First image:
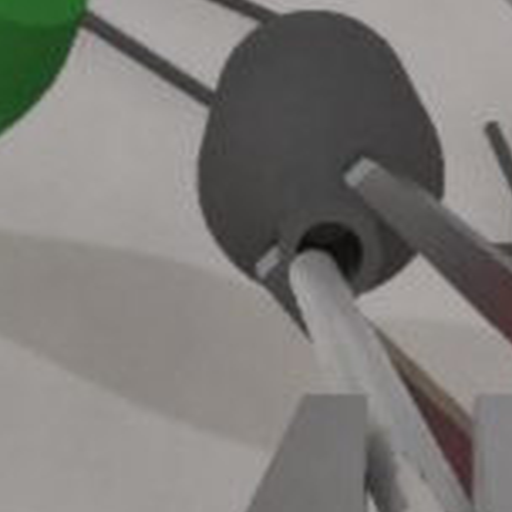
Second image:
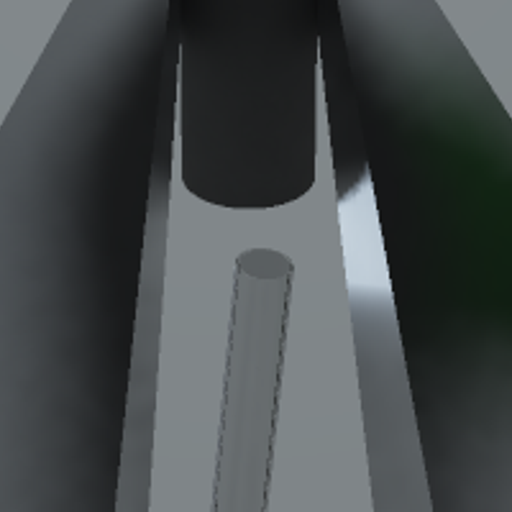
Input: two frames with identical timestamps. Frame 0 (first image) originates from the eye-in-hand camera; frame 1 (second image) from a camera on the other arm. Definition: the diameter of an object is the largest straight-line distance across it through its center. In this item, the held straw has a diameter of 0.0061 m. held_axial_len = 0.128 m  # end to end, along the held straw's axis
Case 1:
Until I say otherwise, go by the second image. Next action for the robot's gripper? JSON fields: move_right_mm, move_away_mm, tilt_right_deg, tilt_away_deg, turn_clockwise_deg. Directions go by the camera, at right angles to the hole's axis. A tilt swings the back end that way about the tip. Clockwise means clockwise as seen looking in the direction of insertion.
{"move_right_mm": -1.7, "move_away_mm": -1.5, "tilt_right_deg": 5, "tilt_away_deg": -1, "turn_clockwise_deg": 0}
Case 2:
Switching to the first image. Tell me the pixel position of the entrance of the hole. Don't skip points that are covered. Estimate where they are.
(329, 254)
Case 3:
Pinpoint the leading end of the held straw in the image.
(313, 274)
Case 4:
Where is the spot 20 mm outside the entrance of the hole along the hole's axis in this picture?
(333, 288)
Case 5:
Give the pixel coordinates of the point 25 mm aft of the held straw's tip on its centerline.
(328, 306)
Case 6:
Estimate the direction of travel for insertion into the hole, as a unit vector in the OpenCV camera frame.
[-0.05, -0.17, 0.98]
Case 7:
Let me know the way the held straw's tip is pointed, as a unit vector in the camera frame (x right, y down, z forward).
[-0.10, -0.11, 0.99]
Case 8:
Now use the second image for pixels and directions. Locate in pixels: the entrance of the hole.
(248, 174)
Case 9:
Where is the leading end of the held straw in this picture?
(264, 264)
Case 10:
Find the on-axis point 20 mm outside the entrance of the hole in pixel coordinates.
(247, 348)
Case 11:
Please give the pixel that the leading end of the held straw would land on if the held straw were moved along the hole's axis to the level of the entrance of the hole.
(265, 166)
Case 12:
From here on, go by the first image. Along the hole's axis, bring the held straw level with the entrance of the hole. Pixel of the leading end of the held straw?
(312, 256)
